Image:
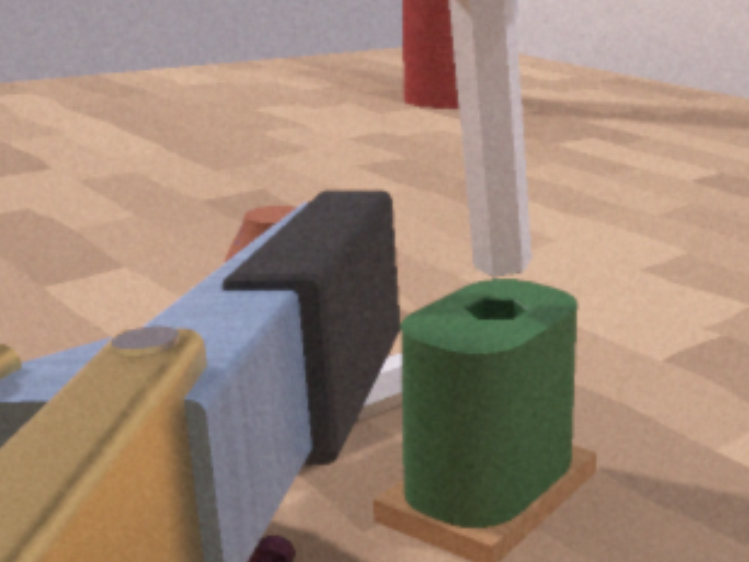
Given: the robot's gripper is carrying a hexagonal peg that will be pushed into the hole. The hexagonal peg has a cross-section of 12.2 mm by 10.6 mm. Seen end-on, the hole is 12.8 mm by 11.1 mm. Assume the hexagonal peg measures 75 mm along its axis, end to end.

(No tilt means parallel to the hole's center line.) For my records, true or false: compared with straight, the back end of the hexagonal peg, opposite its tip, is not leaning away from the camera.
True

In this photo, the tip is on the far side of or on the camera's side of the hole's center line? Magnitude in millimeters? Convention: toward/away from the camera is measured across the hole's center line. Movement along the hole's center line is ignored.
Far side, 1.7 mm

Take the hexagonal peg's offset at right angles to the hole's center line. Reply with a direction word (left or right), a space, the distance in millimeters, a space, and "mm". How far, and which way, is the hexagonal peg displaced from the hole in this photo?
right 1.2 mm

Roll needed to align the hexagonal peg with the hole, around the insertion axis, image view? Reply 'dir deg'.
cw 15
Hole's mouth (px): (496, 308)
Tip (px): (503, 264)
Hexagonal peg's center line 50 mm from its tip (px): (484, 26)
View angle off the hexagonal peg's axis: 64°
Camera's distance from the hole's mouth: 21.4 cm
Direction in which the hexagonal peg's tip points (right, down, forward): [0.03, 0.92, 0.40]
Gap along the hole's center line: 9.0 mm
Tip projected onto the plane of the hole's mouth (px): (502, 305)
